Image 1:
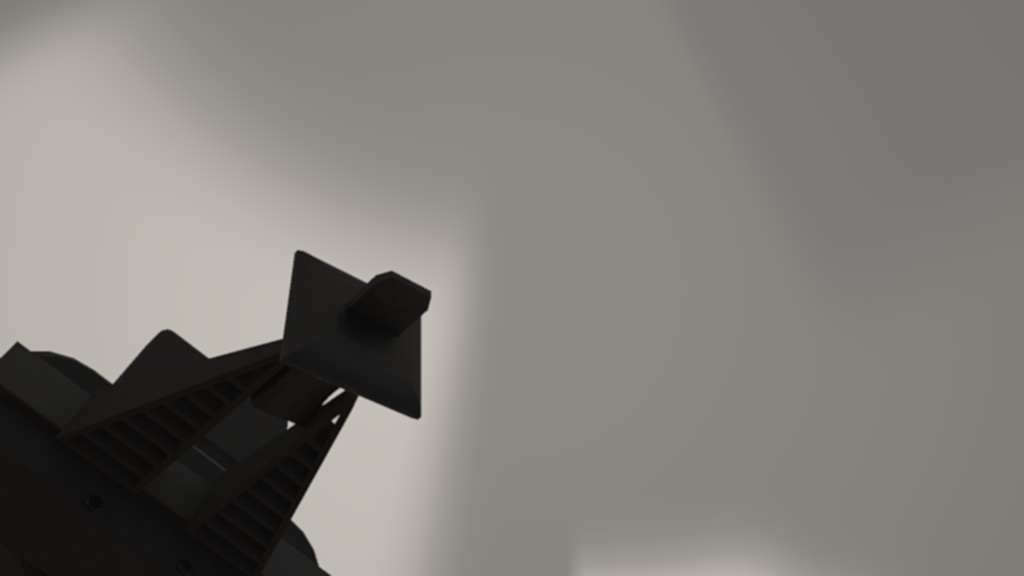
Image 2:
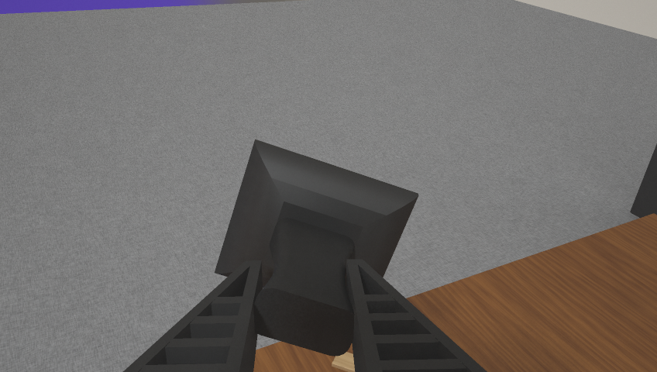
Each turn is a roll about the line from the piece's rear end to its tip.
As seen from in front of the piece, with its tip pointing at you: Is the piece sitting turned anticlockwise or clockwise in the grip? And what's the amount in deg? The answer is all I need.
anticlockwise, 18.5 degrees

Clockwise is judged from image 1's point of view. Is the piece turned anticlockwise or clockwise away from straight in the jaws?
anticlockwise

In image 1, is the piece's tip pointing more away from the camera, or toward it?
toward

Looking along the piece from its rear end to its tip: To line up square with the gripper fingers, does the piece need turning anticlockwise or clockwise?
anticlockwise

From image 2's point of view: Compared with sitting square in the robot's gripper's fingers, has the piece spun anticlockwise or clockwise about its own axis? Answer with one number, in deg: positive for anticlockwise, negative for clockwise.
-18.5
